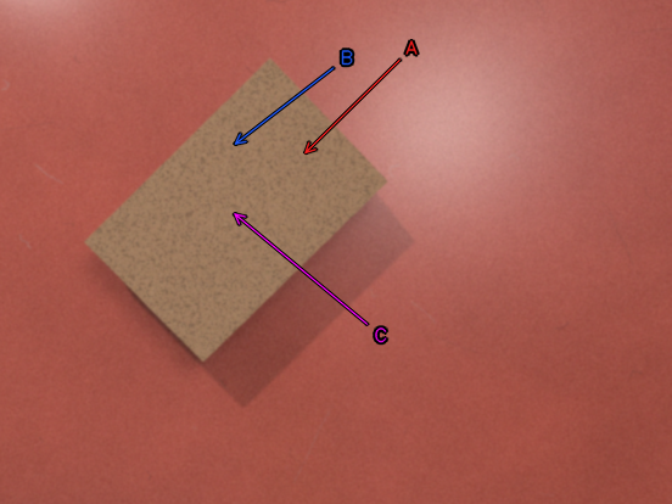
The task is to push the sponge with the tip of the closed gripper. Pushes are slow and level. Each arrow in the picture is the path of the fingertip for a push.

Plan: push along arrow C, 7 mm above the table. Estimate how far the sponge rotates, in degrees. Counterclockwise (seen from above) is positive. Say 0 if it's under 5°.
0
